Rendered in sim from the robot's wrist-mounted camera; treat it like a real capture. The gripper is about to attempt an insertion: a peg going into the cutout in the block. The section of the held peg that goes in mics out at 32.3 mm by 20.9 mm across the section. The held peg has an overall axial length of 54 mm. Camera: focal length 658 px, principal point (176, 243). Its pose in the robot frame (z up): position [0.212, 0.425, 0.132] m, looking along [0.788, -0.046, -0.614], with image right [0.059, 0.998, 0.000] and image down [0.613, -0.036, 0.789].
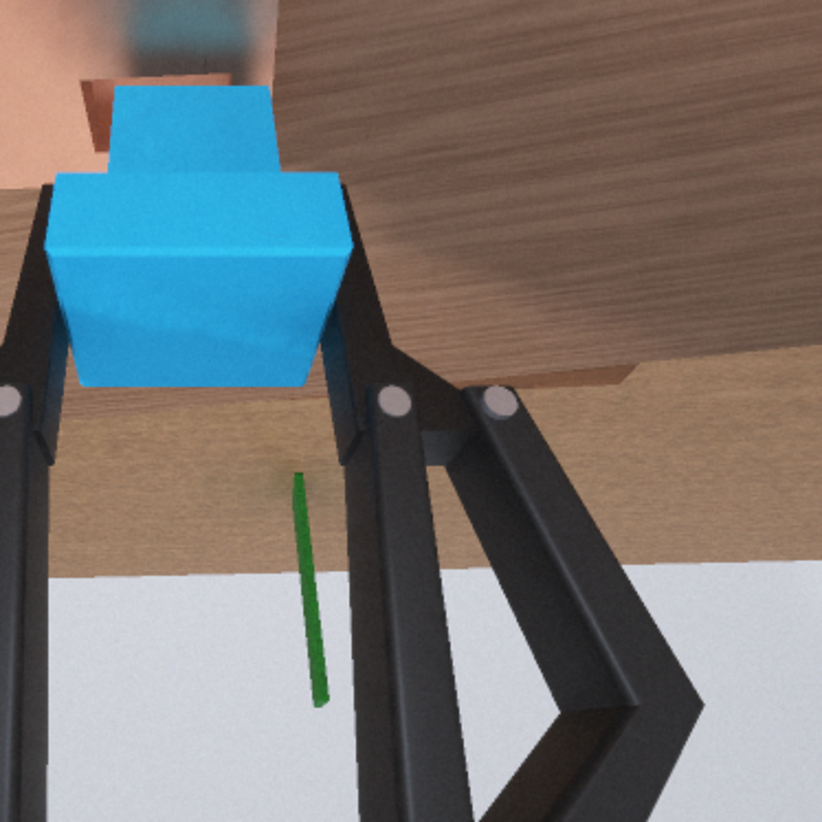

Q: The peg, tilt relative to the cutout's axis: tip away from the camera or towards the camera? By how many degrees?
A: 0 degrees
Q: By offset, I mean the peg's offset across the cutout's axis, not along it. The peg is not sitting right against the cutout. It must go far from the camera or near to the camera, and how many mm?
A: Far from the camera, by 4 mm.
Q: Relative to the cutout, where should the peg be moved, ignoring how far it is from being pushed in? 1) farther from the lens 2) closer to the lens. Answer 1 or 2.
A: 1
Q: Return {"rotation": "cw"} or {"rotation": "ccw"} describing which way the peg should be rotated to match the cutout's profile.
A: {"rotation": "ccw"}
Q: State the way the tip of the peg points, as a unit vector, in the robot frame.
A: [0.00, 0.00, -1.00]
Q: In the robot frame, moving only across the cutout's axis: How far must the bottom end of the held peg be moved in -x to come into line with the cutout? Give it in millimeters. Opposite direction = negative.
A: -4
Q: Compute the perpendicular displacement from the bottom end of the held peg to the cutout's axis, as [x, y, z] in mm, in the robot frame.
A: [3.6, -7.5, 0.0]
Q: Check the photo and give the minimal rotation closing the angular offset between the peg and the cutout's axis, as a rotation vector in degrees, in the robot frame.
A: [0, 0, 0]
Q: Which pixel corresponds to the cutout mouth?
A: (159, 115)
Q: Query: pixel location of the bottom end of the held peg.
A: (191, 119)
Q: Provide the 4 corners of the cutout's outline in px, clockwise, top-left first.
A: (79, 80), (232, 73), (231, 147), (95, 153)
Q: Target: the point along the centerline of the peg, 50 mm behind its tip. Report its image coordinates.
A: (195, 310)
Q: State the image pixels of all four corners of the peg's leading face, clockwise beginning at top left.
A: (121, 86), (262, 86), (254, 149), (126, 149)
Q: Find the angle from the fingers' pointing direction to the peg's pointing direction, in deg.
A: 0 degrees
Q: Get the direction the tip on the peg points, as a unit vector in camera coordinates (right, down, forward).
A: [0.00, -0.79, 0.61]
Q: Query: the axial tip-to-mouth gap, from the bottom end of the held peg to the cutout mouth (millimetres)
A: 6 mm
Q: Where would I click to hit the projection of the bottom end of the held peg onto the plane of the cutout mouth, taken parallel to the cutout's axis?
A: (190, 102)
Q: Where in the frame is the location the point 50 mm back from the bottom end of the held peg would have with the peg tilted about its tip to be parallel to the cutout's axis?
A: (195, 310)
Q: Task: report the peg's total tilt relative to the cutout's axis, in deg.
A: 0 degrees
